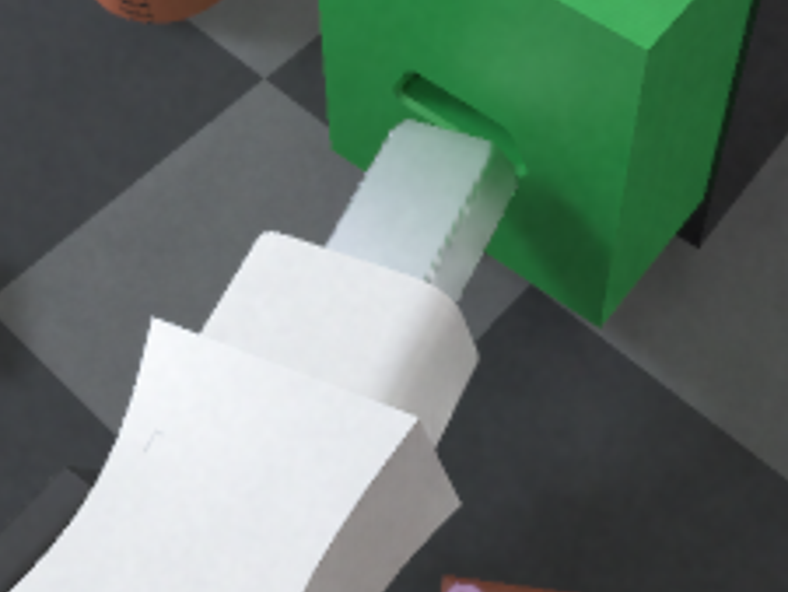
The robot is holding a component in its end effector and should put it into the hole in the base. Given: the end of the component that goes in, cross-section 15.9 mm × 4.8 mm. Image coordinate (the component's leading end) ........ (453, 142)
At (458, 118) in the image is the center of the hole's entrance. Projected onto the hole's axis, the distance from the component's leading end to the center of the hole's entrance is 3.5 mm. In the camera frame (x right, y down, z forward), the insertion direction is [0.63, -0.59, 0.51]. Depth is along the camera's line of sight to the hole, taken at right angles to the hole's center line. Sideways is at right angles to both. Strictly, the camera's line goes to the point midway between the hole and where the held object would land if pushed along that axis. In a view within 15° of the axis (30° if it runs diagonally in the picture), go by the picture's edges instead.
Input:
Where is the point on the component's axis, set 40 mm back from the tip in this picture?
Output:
(268, 480)

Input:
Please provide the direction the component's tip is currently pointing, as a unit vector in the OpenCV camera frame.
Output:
[0.45, -0.72, 0.53]

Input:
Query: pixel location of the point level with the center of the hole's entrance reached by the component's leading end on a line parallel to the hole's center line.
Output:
(473, 121)

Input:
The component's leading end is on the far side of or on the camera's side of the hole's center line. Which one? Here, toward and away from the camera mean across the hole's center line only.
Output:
camera's side

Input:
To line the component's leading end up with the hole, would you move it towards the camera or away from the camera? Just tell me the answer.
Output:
away

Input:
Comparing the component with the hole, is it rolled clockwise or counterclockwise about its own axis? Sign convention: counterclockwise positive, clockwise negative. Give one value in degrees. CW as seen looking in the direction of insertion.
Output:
12

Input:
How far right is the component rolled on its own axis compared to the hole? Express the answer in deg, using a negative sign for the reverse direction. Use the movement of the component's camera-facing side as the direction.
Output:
-12

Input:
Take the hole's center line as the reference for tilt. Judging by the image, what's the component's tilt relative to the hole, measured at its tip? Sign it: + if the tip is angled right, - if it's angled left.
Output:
-13°
